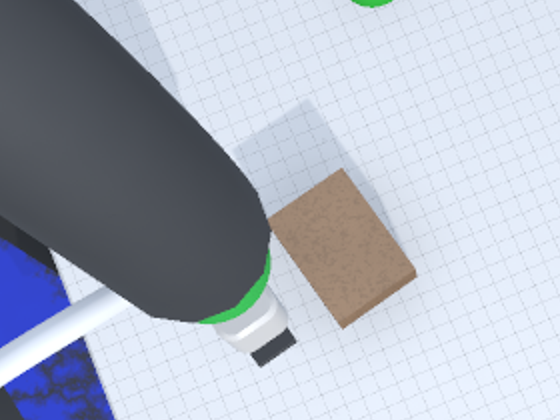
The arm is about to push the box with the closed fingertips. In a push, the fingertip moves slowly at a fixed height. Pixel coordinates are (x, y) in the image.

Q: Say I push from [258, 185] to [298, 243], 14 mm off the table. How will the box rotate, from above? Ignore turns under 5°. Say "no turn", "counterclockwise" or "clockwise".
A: counterclockwise
